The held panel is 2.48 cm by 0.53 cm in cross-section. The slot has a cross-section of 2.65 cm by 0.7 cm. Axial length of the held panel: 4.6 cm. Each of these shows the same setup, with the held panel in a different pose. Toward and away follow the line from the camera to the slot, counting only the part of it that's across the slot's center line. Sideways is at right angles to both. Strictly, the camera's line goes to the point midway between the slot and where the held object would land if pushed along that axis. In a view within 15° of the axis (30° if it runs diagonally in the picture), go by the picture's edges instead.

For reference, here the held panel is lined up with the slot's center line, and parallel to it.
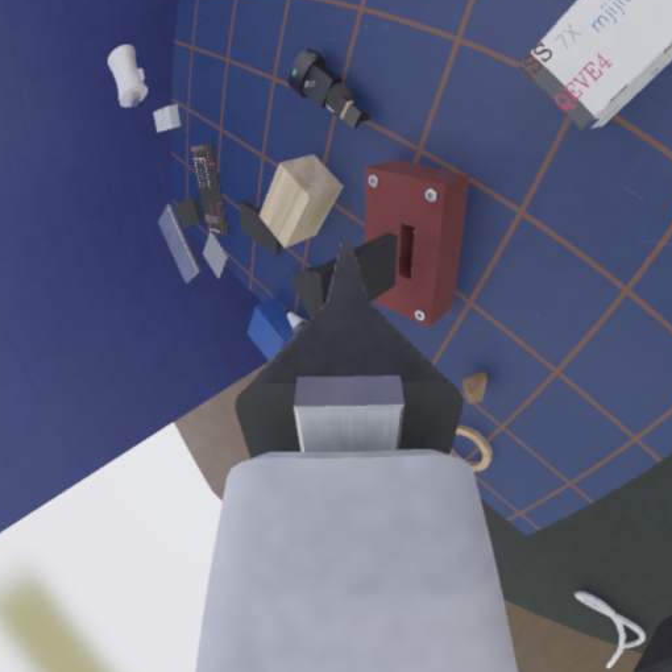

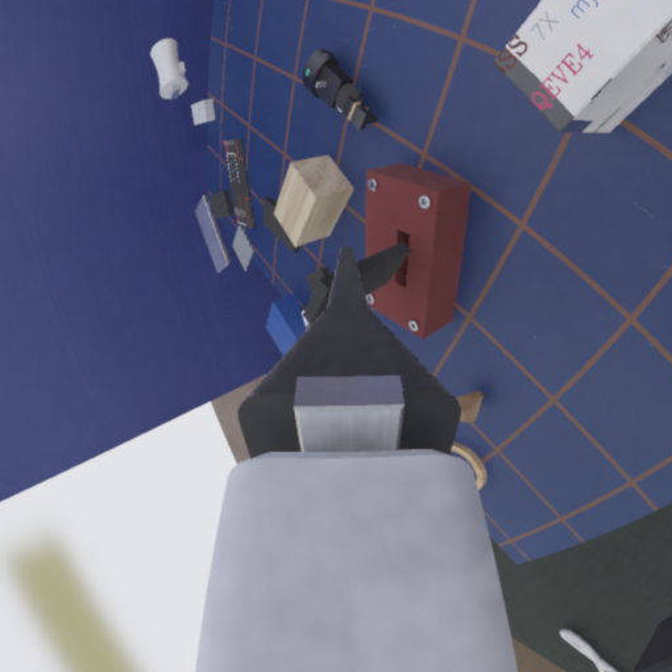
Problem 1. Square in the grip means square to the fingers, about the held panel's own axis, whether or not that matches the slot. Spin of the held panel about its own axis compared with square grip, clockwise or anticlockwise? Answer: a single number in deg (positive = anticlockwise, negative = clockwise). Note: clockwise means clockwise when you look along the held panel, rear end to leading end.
-30

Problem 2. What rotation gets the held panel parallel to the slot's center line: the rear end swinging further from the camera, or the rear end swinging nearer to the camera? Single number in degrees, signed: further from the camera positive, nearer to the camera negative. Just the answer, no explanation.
3

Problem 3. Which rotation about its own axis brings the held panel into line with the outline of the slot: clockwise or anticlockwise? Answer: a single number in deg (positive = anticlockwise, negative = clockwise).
30

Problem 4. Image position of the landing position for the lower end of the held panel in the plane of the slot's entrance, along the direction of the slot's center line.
(401, 260)

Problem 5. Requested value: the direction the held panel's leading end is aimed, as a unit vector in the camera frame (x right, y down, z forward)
[0.71, -0.39, 0.58]

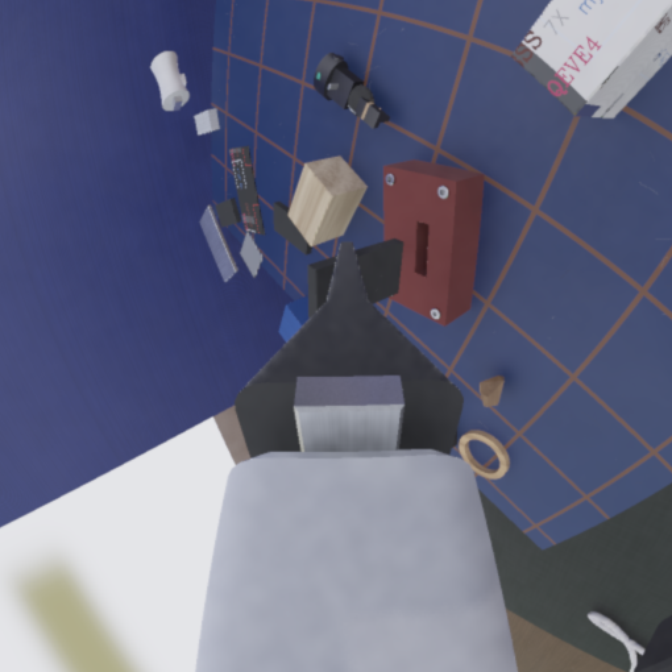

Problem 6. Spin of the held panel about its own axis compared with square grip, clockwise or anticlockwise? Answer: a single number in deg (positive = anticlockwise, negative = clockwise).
0

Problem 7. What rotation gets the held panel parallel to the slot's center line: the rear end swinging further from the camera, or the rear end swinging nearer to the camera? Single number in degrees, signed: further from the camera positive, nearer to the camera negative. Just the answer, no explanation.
2

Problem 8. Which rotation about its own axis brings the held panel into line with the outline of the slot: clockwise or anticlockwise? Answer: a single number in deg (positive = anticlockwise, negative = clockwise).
3

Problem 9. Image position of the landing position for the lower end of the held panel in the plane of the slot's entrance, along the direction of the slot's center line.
(421, 254)

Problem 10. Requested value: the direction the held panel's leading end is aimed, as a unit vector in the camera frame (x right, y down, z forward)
[0.75, -0.32, 0.58]

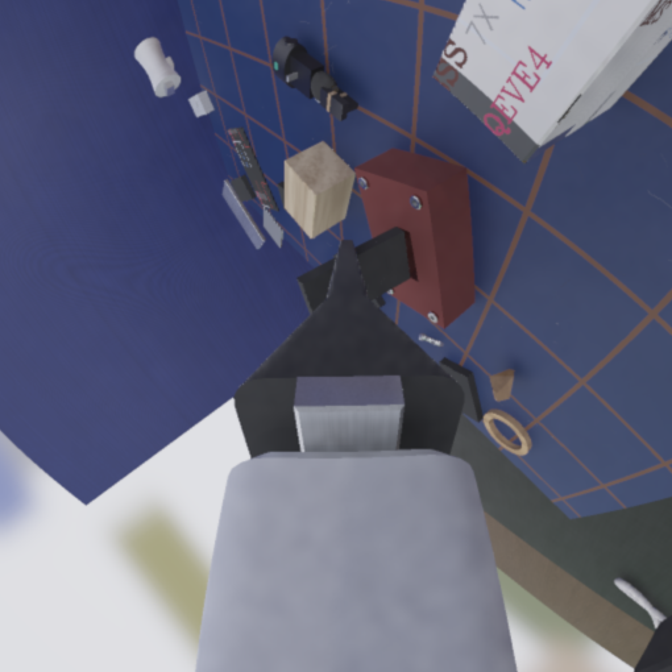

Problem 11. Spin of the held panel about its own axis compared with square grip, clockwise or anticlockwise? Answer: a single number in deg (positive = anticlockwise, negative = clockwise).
-4

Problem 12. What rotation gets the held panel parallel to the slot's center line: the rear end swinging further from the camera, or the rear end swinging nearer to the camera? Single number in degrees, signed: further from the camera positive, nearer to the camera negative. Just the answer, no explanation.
-4

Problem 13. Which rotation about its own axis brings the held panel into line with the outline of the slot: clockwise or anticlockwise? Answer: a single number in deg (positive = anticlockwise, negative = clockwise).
2

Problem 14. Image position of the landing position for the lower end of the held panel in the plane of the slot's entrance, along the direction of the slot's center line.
(407, 250)

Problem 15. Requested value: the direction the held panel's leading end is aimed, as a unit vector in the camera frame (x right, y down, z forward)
[0.84, -0.48, 0.27]

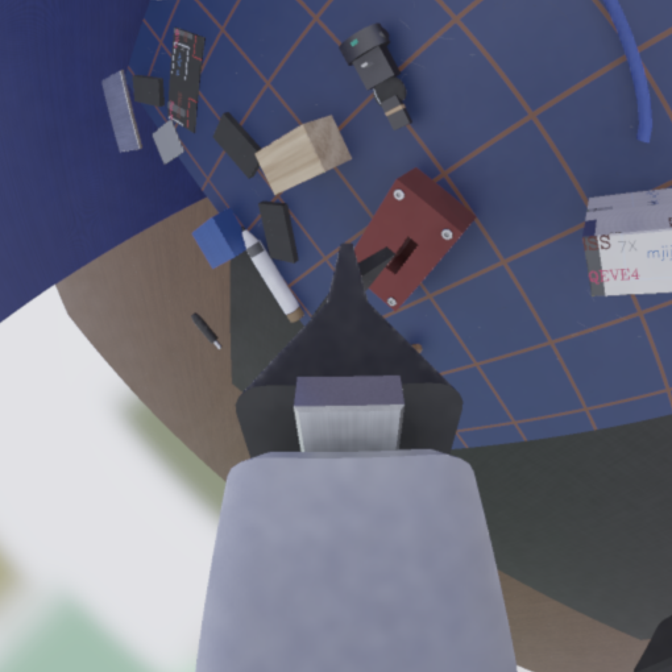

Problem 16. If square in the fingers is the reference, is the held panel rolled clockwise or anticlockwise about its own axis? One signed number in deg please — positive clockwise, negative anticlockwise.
31

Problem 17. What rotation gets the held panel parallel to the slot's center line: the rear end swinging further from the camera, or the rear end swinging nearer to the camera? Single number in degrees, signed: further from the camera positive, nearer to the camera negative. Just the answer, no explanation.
20

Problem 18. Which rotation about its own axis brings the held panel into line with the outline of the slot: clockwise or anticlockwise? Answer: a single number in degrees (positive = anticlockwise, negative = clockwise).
0

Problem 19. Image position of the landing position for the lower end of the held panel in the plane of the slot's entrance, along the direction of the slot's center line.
(407, 241)

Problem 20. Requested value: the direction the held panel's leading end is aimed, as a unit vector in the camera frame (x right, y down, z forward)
[0.38, -0.32, 0.87]

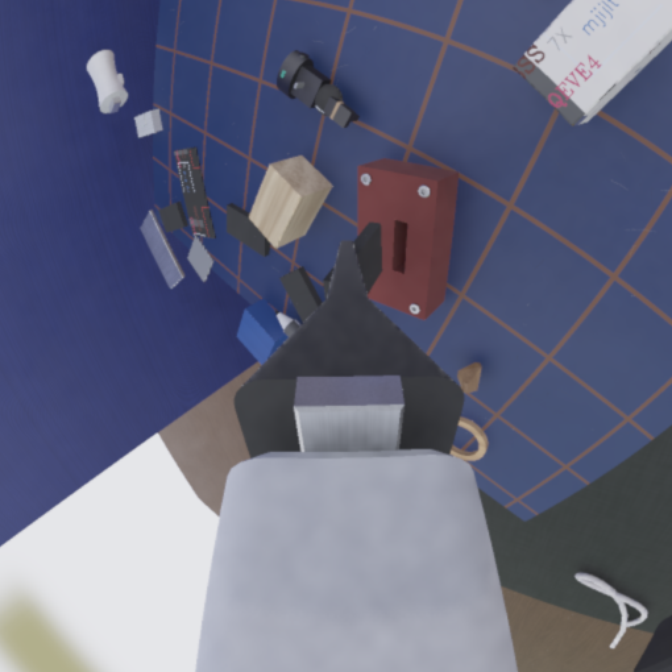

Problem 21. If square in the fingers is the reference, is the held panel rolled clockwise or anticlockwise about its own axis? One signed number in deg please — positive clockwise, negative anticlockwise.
-1

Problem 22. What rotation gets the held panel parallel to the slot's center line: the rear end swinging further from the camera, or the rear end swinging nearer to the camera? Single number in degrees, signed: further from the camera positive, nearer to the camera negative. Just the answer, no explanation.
6

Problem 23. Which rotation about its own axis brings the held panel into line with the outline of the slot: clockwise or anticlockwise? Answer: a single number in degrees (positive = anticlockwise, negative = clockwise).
0

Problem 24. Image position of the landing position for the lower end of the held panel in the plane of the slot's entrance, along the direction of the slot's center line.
(392, 237)

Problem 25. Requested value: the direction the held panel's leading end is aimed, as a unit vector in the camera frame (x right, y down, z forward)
[0.38, -0.61, 0.69]

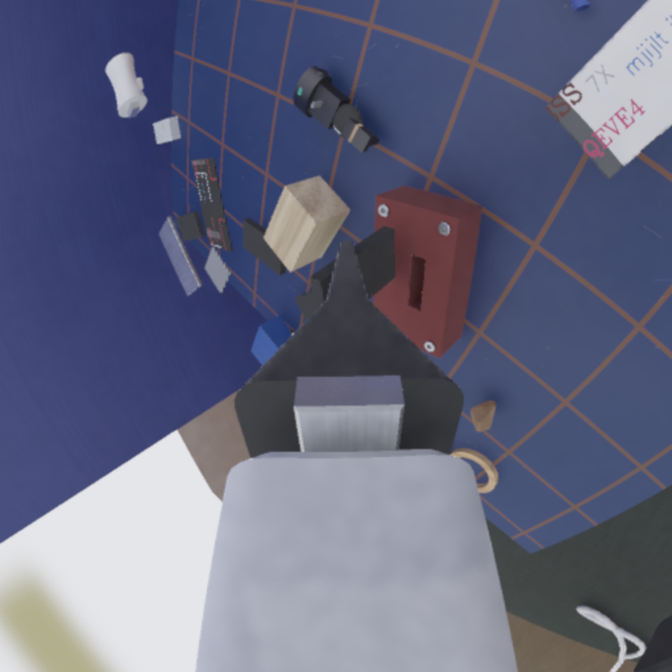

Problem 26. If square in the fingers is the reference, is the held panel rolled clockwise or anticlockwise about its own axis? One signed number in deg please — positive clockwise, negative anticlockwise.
0

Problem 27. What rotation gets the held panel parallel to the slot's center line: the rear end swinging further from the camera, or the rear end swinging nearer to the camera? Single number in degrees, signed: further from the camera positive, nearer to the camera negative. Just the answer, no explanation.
-3

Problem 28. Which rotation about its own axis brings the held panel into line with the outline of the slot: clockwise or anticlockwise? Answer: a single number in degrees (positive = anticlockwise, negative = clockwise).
0

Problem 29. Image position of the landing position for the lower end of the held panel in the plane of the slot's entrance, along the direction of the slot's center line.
(396, 248)

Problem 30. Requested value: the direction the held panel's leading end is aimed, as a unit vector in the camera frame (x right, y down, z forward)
[0.62, -0.53, 0.58]

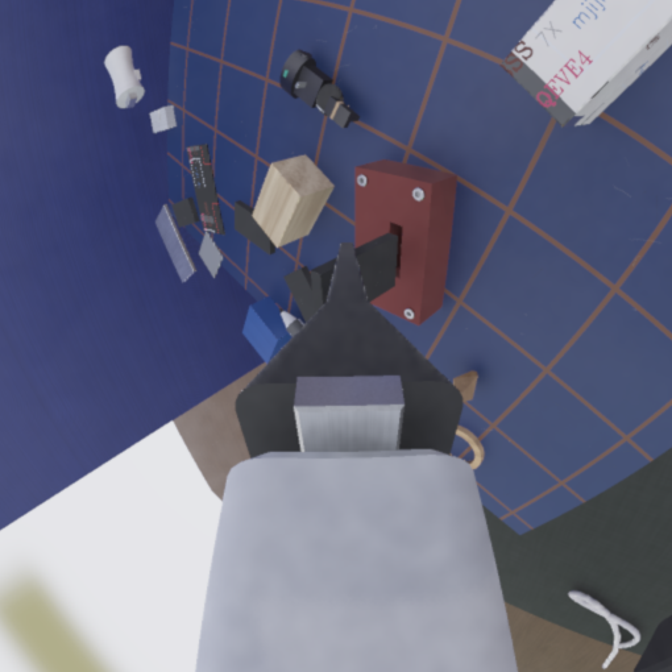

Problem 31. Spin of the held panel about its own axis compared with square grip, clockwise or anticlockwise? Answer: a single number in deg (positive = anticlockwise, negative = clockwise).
0

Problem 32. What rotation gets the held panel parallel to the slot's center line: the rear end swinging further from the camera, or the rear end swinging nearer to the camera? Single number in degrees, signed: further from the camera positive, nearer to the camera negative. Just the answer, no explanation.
0

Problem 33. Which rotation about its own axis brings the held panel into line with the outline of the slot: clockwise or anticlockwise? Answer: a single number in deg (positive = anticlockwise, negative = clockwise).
0

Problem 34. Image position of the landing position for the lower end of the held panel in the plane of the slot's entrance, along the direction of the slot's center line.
(403, 253)

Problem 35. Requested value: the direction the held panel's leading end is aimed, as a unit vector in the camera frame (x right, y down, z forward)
[0.66, -0.42, 0.63]
